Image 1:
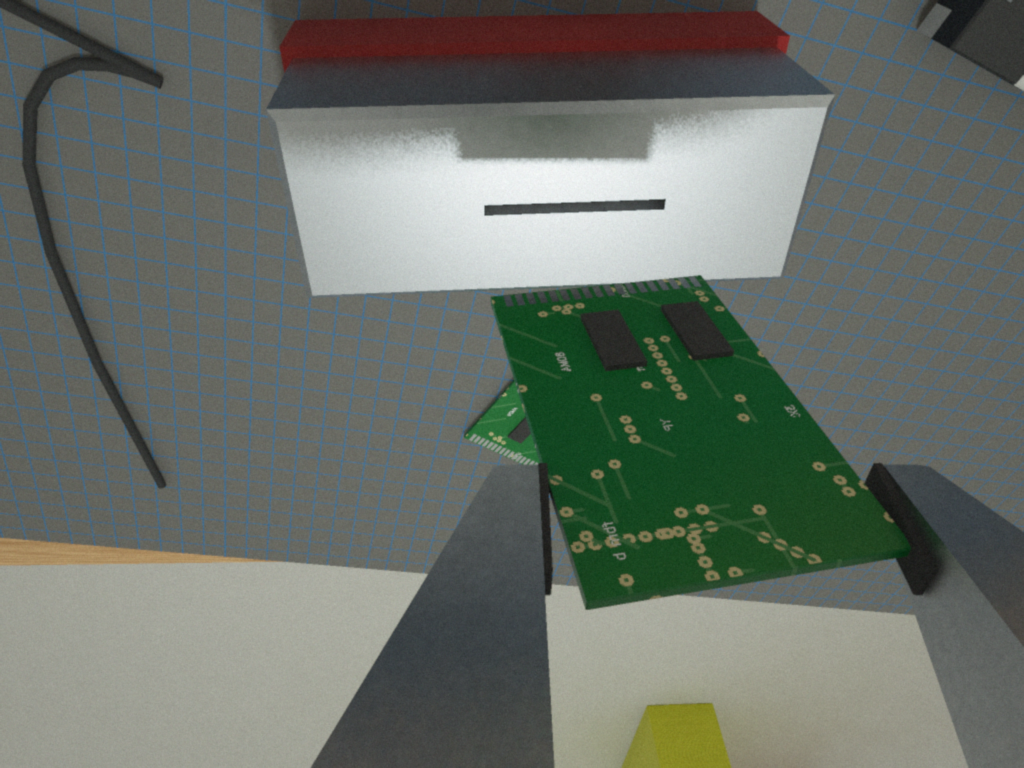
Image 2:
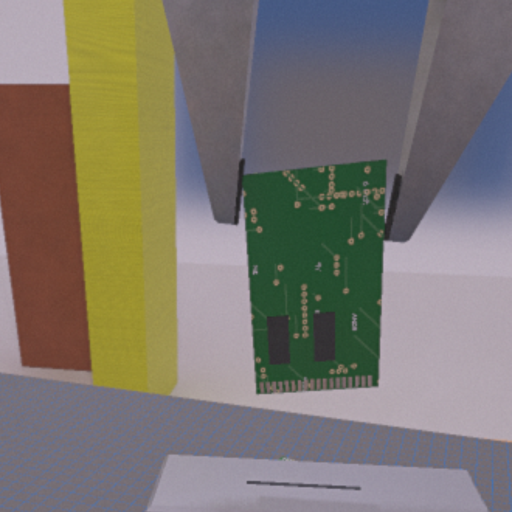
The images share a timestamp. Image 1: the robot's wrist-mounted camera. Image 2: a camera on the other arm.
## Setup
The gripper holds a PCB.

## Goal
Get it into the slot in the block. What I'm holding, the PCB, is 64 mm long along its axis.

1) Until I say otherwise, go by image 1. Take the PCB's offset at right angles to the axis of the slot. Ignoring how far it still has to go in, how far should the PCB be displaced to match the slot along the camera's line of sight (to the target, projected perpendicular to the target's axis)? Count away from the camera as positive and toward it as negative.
+2.1 mm

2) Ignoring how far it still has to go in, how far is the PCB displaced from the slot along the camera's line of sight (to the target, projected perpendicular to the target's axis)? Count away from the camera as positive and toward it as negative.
-2.1 mm

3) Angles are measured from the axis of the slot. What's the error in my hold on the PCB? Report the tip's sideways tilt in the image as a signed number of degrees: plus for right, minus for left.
-7°
